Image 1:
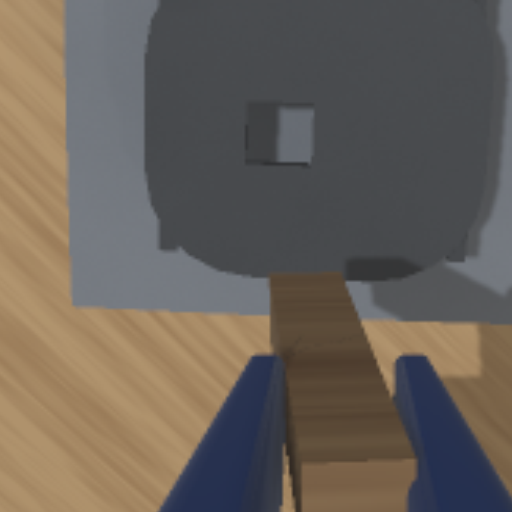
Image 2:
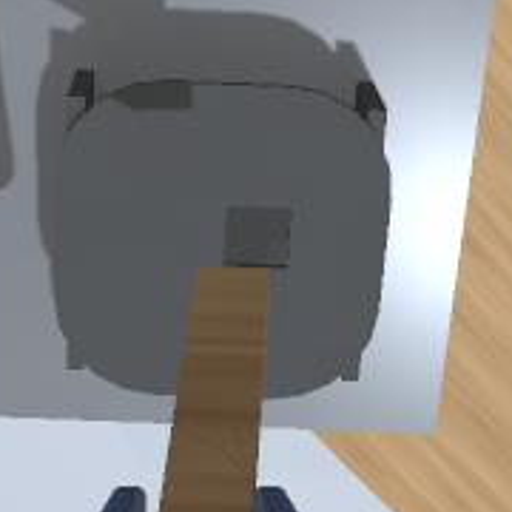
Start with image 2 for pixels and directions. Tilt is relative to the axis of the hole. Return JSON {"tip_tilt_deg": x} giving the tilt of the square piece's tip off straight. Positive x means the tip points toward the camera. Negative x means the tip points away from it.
{"tip_tilt_deg": 11}
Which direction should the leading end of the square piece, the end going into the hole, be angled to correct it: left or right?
left
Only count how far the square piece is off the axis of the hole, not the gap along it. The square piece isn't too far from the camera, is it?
No, it isn't.
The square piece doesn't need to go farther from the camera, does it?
Yes, it does.
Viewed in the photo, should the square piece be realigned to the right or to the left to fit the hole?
Right
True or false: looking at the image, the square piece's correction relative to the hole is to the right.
True
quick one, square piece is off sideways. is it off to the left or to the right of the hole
to the left
